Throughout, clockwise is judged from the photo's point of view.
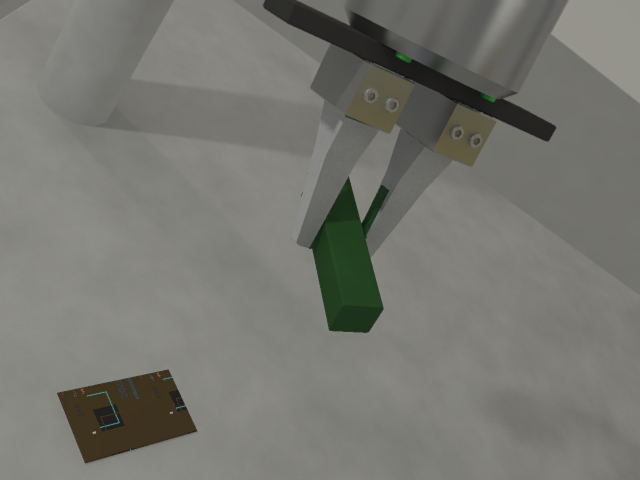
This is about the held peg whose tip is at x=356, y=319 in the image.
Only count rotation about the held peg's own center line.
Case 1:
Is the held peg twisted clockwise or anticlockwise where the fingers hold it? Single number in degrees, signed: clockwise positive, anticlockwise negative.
-14
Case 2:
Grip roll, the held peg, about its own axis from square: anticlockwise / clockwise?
anticlockwise
